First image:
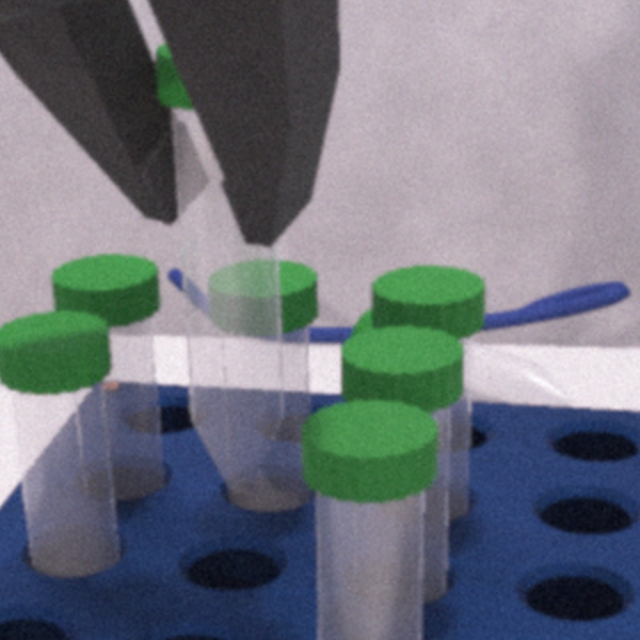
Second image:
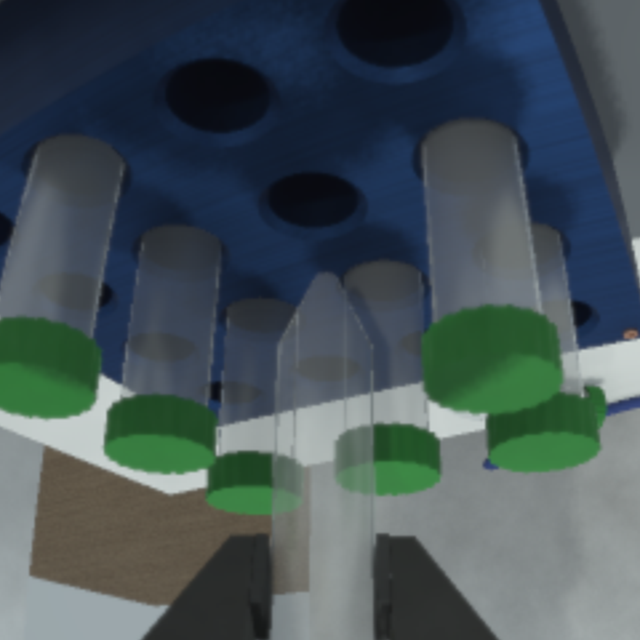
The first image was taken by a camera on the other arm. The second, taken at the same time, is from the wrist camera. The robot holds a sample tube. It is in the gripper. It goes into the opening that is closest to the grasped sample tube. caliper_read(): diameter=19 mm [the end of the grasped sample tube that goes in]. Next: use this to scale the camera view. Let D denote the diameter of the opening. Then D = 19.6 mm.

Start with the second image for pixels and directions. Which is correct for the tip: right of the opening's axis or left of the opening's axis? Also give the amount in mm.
3 mm right

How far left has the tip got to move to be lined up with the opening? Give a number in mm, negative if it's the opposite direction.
3

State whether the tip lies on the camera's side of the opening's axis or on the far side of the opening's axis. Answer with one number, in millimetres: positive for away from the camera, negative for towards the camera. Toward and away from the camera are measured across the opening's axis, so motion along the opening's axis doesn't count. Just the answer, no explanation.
7

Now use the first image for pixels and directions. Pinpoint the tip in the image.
[241, 488]

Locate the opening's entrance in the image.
[233, 562]

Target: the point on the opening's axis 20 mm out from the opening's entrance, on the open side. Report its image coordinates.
[228, 478]

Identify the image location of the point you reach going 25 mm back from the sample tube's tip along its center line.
[235, 379]

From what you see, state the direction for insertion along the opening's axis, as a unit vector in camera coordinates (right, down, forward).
[0.05, 0.85, 0.52]

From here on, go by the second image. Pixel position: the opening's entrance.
[312, 207]

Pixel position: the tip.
[326, 278]

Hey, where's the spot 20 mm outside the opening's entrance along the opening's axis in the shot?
[310, 285]

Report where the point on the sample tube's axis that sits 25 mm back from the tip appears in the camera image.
[324, 384]

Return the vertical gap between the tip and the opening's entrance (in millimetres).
14

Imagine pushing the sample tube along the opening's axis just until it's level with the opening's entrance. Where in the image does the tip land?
[327, 226]

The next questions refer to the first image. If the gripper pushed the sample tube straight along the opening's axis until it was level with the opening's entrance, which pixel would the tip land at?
[244, 546]
